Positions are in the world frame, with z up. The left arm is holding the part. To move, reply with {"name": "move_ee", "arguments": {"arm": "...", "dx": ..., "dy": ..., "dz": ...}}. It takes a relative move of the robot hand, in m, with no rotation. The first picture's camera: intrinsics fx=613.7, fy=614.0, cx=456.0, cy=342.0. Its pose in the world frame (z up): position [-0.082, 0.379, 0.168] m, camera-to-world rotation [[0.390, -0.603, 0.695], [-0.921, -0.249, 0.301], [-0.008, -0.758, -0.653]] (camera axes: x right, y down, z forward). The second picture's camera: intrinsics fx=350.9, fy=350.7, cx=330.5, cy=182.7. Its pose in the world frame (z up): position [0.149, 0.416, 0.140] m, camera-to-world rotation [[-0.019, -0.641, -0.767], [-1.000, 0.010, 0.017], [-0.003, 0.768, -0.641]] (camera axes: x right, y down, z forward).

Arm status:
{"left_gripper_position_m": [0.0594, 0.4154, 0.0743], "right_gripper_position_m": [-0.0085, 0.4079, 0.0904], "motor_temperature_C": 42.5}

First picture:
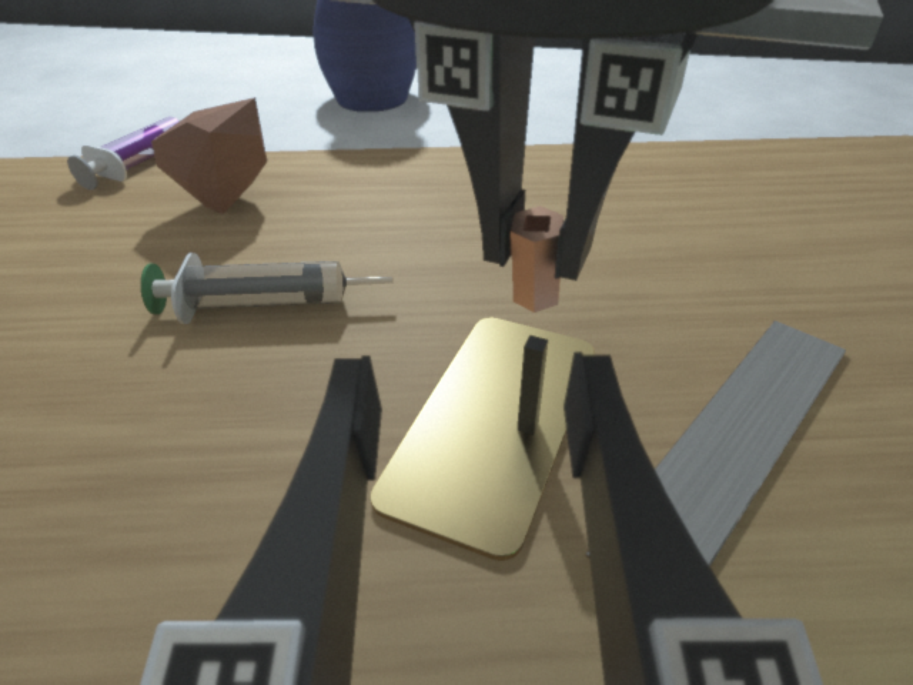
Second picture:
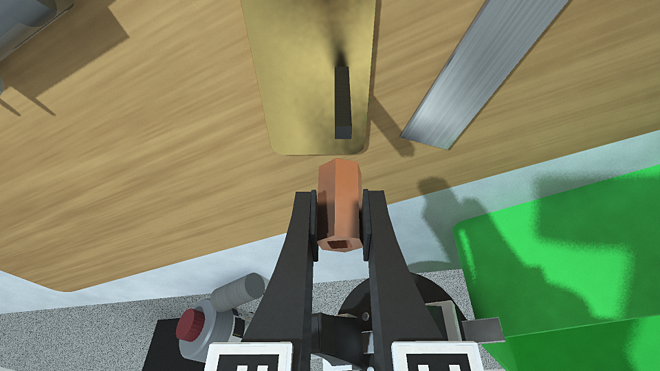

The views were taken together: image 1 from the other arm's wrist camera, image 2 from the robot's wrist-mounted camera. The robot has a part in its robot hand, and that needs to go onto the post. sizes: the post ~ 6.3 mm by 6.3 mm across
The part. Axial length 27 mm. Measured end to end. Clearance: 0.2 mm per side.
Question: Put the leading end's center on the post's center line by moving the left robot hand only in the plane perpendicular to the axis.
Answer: {"name": "move_ee", "arguments": {"arm": "left", "dx": 0.0000, "dy": -0.0013, "dz": 0.0000}}
